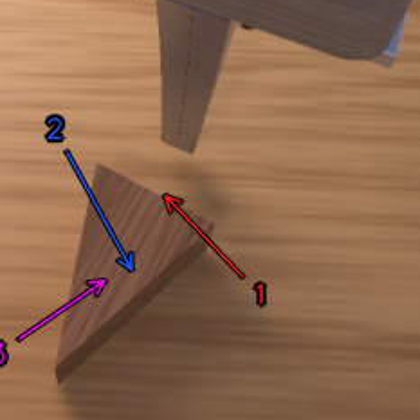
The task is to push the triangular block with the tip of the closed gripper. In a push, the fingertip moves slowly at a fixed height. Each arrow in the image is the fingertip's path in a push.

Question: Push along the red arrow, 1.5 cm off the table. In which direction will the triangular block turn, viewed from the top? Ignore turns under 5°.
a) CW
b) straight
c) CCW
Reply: c
